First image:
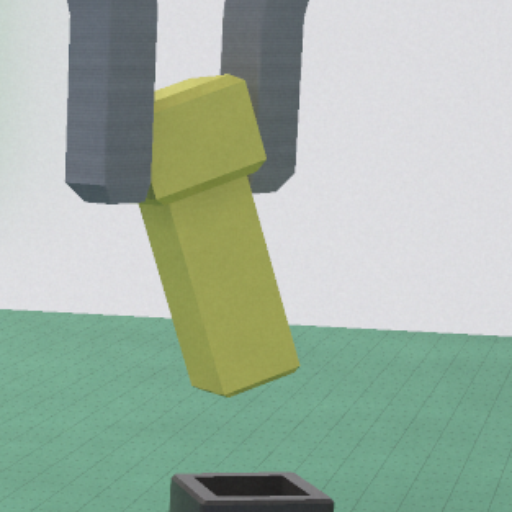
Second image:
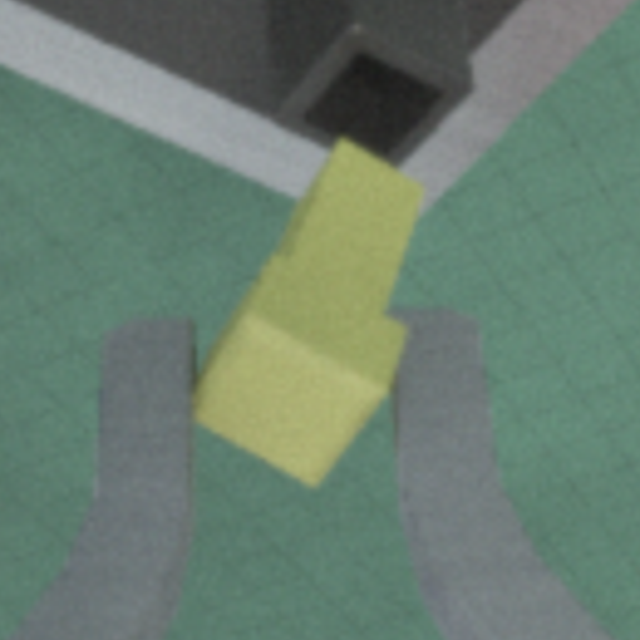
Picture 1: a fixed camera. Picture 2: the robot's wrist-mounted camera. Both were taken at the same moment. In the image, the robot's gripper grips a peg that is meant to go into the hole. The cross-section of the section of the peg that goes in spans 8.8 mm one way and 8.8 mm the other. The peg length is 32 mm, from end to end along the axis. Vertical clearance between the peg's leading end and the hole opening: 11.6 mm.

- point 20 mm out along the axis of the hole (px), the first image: x=260, y=300
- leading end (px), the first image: x=246, y=381
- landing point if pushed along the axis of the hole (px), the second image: x=354, y=107
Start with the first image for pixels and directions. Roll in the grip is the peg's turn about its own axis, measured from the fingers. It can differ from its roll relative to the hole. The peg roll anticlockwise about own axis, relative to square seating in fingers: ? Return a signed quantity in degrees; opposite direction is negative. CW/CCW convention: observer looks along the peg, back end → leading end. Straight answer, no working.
-29
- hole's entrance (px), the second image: x=372, y=106
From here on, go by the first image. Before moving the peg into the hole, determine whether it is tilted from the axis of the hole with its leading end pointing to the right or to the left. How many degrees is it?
right, 18°
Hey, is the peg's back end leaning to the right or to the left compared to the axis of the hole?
left
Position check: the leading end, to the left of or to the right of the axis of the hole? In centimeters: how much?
left, 0.10 cm
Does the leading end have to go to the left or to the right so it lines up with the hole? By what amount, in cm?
right, 0.10 cm
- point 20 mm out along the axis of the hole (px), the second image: x=386, y=258
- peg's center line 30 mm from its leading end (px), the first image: x=168, y=107
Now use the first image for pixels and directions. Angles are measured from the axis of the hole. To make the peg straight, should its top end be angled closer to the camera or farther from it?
It should be angled farther from the camera.
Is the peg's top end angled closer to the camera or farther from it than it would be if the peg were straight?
It's angled closer to the camera.
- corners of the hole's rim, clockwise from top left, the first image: x=193, y=476, x=282, y=475, x=310, y=495, x=217, y=496
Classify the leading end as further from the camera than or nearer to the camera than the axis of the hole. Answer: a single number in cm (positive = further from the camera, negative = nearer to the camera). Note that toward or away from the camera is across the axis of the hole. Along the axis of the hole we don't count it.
-0.14
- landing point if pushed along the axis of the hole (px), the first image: x=241, y=488
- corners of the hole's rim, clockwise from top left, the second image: x=359, y=49, x=447, y=93, x=384, y=159, x=298, y=119
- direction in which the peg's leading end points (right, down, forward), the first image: [0.32, 0.92, 0.23]
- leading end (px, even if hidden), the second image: x=361, y=192
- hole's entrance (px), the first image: x=250, y=485
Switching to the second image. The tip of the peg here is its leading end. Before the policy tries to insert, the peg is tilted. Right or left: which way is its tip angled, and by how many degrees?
Right, 14 degrees
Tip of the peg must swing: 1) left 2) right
1
